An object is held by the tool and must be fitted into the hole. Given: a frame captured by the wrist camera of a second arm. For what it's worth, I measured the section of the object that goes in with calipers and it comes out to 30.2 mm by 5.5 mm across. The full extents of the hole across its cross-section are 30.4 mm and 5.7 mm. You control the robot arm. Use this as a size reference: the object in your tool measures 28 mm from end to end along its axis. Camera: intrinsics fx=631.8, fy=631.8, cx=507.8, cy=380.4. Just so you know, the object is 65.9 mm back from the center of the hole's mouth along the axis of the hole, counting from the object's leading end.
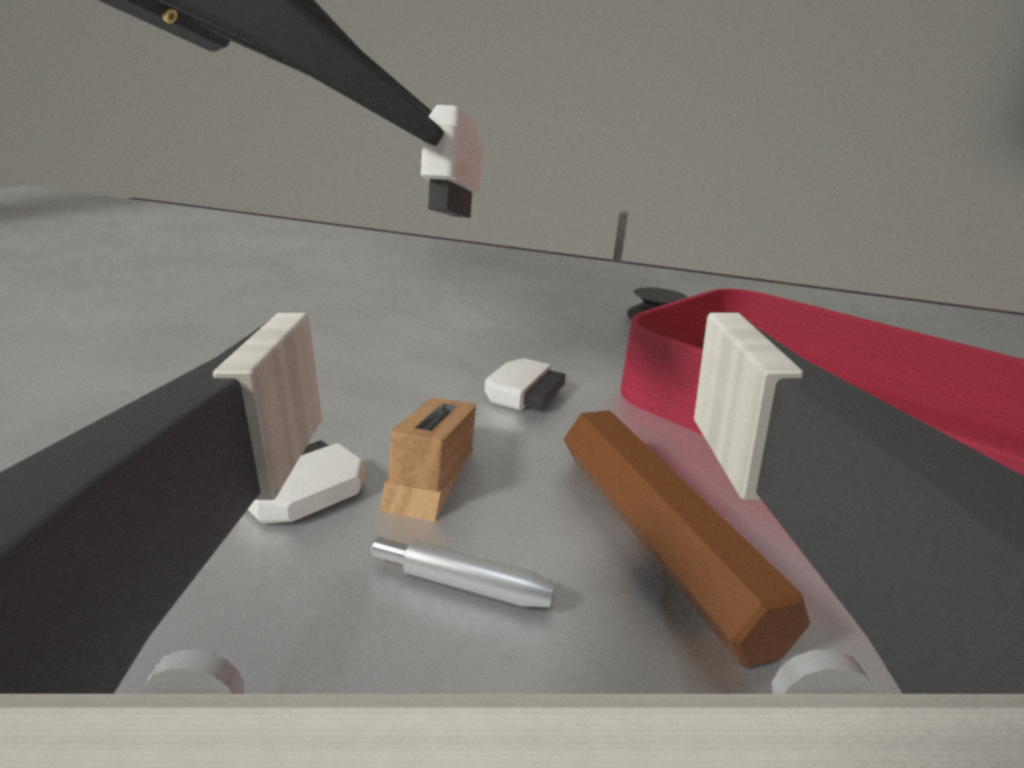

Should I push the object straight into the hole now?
Not yet. Swing the object's back end 3.0° toward the camera, pivoting on its leading end. Move the object 1.1 mm right and 7.6 mm away from the camera. Then push it straight in.
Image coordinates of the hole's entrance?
(437, 416)
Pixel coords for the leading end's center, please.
(450, 214)
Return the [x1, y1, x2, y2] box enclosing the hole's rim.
[414, 403, 457, 431]
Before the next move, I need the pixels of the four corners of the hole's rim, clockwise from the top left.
(414, 428), (442, 403), (457, 405), (431, 431)
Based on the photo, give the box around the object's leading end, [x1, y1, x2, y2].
[427, 209, 470, 218]
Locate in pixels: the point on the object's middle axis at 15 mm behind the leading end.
(454, 161)
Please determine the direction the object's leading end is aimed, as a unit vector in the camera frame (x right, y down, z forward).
[-0.08, 0.98, 0.20]
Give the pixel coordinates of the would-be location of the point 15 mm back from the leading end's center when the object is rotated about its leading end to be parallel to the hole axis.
(455, 161)
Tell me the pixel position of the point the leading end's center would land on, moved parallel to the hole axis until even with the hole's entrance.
(433, 423)
